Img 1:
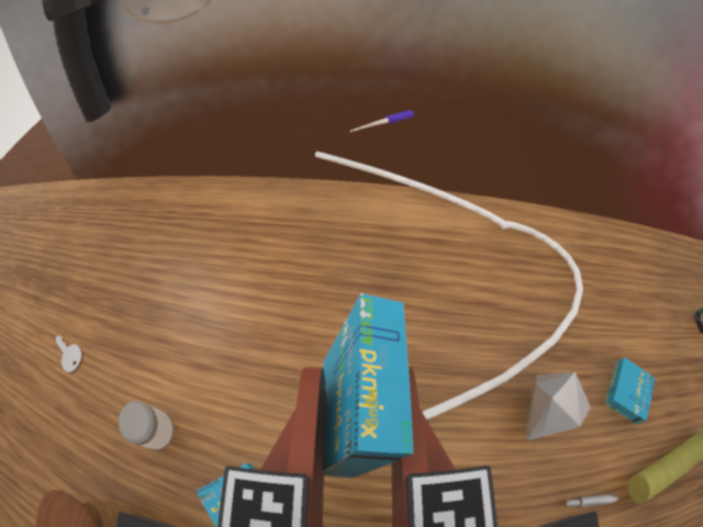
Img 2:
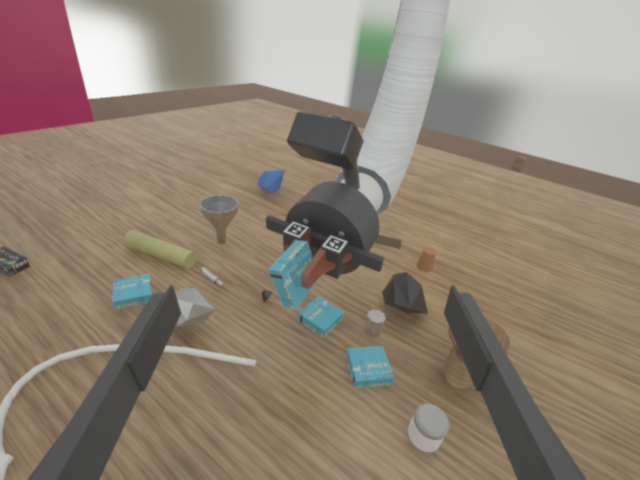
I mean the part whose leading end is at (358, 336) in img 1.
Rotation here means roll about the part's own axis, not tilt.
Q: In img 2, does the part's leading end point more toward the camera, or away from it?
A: Toward
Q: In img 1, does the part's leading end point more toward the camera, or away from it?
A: Away
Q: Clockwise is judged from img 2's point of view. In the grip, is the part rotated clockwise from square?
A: No
